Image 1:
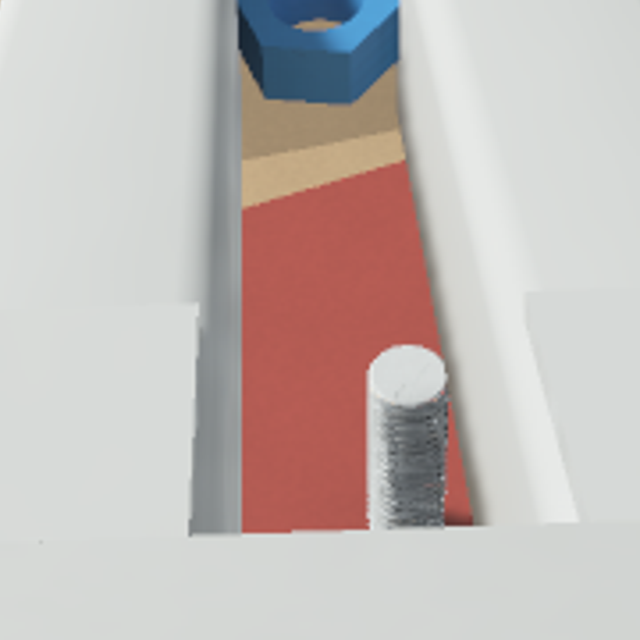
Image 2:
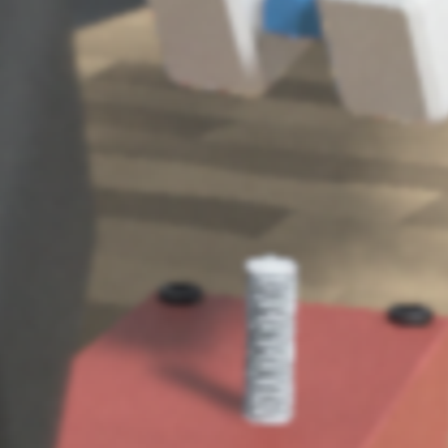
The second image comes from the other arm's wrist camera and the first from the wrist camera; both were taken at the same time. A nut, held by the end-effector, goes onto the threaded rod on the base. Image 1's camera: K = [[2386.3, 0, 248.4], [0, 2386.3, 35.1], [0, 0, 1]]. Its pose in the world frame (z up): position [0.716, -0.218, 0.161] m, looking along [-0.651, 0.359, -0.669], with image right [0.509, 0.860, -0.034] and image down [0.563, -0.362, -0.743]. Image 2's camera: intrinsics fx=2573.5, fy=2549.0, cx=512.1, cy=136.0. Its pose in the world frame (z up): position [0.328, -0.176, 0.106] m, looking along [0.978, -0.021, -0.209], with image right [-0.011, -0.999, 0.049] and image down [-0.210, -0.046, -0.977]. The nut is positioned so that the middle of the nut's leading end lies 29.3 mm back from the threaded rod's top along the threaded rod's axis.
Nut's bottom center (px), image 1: (318, 53)
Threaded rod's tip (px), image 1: (408, 374)
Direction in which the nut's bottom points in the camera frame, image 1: [0.05, 0.72, 0.70]
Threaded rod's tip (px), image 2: (271, 264)
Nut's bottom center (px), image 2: (308, 32)
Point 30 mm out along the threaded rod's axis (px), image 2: (279, 17)
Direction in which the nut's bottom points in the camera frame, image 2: [-0.08, 0.98, 0.18]
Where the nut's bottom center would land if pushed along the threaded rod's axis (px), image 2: (300, 278)
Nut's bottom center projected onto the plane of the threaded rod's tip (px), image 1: (323, 346)
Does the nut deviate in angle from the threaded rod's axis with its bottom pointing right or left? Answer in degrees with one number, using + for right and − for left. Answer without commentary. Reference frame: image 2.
-2
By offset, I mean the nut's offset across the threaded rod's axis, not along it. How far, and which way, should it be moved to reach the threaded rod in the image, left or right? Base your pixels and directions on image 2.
3.4 mm left
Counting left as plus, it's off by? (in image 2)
-3.4 mm
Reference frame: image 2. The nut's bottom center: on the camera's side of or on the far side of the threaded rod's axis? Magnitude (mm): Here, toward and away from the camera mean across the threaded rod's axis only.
Camera's side, 5.8 mm
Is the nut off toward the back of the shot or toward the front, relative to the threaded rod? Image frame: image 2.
Toward the front
